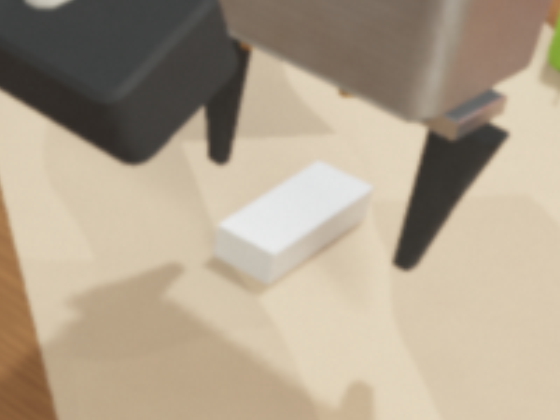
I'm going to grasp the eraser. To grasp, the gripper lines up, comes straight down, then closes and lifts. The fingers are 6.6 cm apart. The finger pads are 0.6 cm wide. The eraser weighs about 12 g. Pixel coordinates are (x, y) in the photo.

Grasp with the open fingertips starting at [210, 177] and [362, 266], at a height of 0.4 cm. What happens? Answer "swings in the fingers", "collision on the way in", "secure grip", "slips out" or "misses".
secure grip
